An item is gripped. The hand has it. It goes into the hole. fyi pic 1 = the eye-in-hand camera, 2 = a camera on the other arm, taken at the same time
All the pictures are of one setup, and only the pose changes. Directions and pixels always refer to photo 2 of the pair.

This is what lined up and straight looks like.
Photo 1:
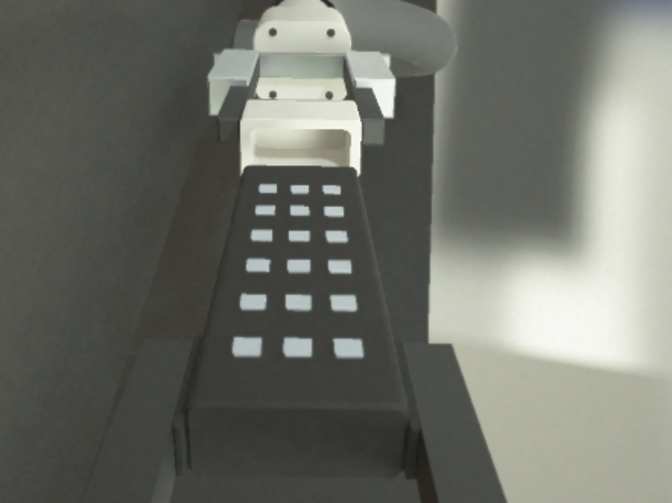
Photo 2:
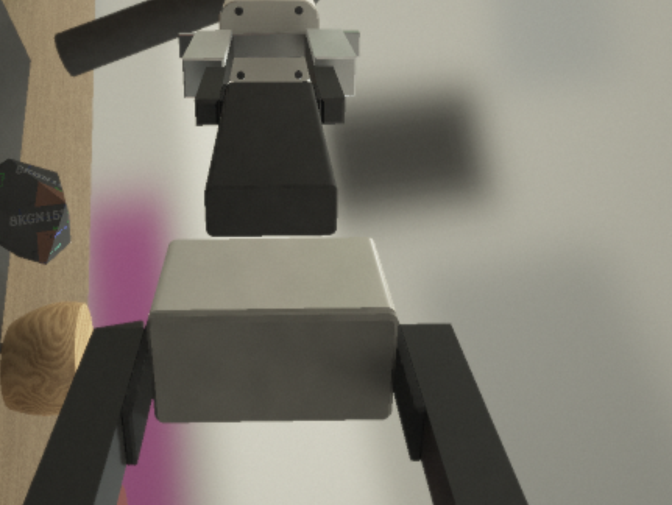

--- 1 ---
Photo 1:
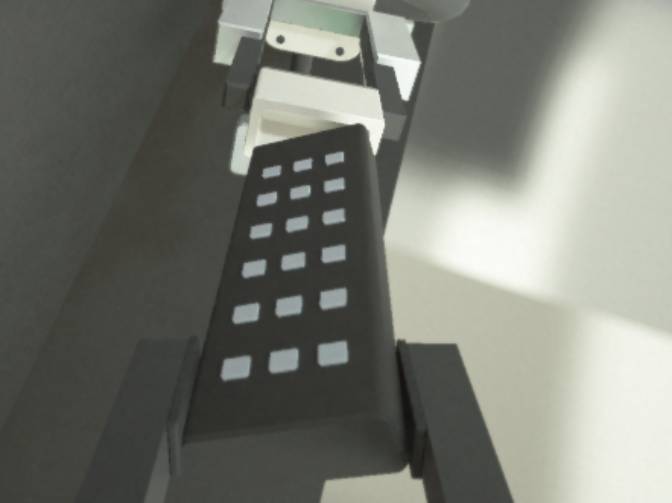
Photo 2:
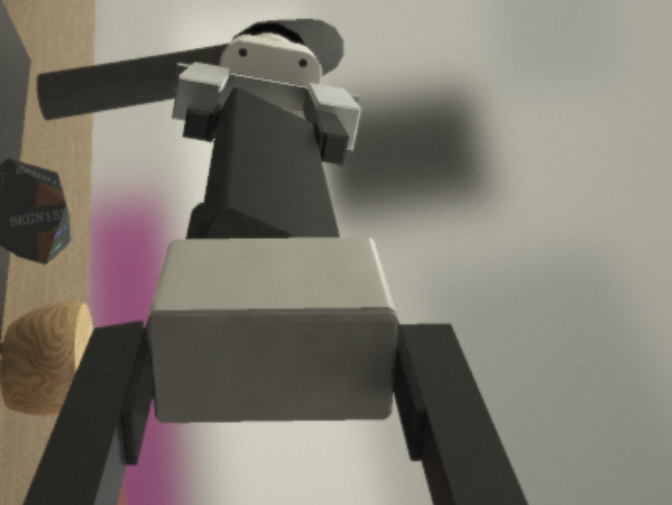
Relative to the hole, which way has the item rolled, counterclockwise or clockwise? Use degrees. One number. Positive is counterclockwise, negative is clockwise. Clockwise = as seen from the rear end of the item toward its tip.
28

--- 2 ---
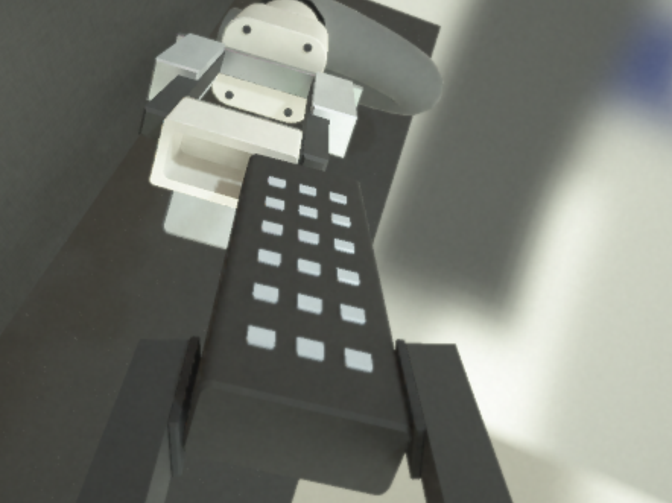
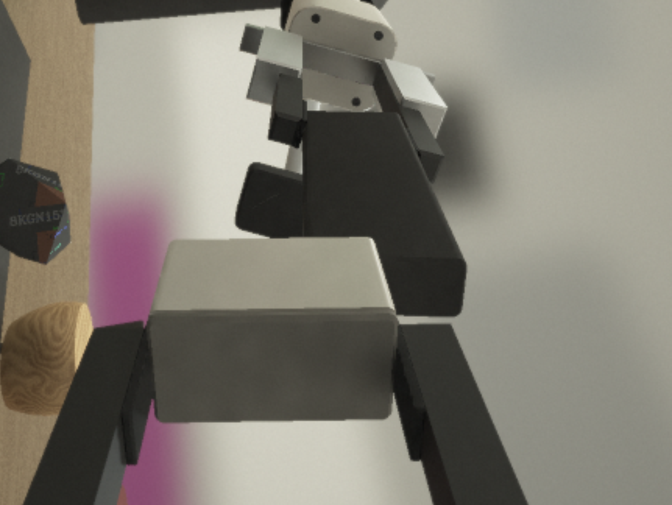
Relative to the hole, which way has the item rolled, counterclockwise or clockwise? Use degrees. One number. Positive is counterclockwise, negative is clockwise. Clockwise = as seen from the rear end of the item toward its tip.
0

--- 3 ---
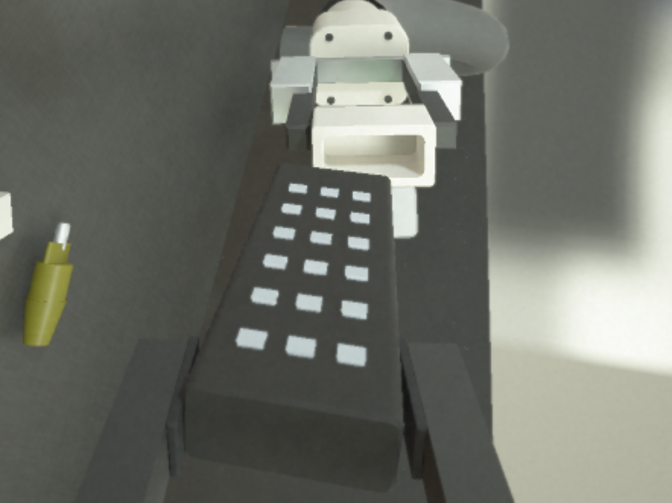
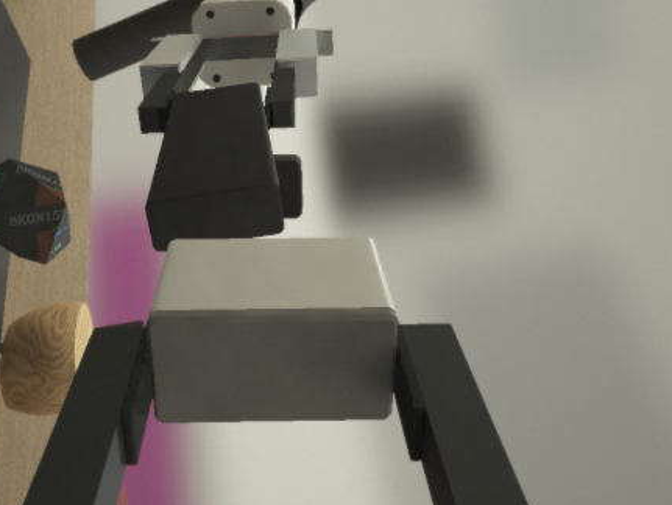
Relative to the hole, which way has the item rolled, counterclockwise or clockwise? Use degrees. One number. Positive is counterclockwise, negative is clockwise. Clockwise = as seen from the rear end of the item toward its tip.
-6

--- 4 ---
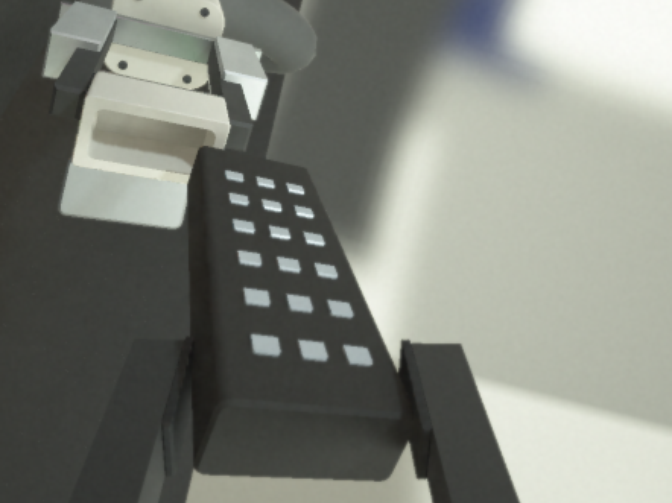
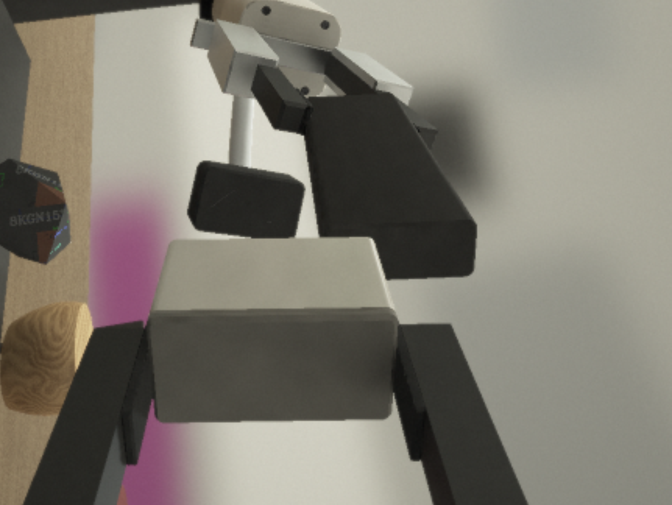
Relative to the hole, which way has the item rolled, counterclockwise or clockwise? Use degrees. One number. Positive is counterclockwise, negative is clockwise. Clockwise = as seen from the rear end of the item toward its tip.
-2
